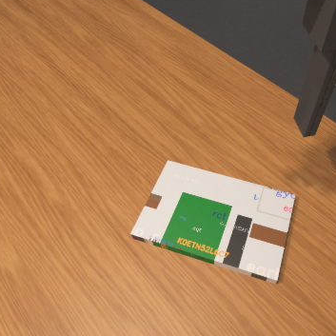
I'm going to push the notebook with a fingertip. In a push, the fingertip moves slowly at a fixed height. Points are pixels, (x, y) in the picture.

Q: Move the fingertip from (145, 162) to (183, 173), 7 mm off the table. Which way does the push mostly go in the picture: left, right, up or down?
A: right

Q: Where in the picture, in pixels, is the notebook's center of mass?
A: (216, 216)

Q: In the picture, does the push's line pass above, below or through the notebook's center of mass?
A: Above it

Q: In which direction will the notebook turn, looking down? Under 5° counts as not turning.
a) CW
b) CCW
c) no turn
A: a
